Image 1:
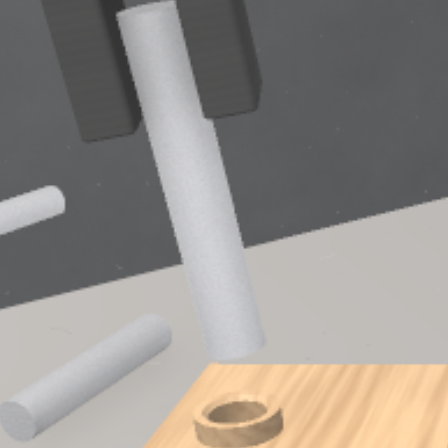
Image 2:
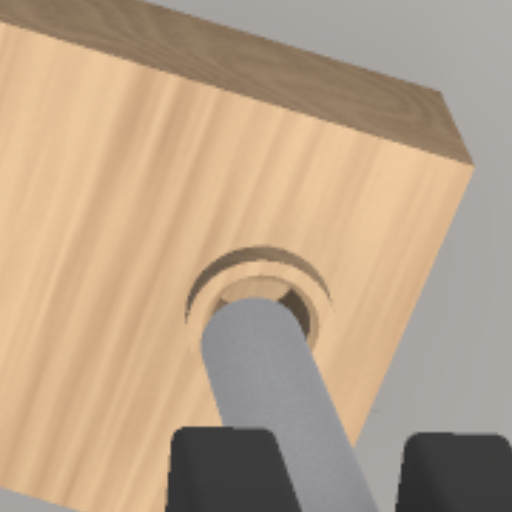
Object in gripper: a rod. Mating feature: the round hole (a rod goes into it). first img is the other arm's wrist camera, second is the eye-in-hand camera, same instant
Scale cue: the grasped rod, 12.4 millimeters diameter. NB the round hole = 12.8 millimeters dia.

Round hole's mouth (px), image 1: [236, 408]
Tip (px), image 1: [237, 347]
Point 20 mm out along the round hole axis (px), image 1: [223, 321]
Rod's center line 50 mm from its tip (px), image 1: [174, 104]
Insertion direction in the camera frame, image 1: [0.06, 0.88, 0.47]
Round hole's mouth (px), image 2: [260, 328]
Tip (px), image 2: [251, 343]
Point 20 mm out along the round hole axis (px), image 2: [269, 395]
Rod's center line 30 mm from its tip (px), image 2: [293, 459]
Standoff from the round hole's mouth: 16.0 mm
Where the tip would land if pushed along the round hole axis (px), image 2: [245, 293]
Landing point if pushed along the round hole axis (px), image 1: [247, 417]
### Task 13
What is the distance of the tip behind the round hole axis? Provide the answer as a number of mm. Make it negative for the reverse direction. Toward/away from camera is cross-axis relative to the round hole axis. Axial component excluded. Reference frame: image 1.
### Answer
-5.0
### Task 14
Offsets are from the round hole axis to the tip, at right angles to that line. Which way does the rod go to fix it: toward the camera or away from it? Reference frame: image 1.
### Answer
Away from the camera, 5.0 mm.
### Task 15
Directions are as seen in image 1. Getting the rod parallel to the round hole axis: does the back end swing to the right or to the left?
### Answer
Right
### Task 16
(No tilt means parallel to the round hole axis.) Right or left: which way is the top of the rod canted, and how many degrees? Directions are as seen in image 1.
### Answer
Left, 5.6 degrees
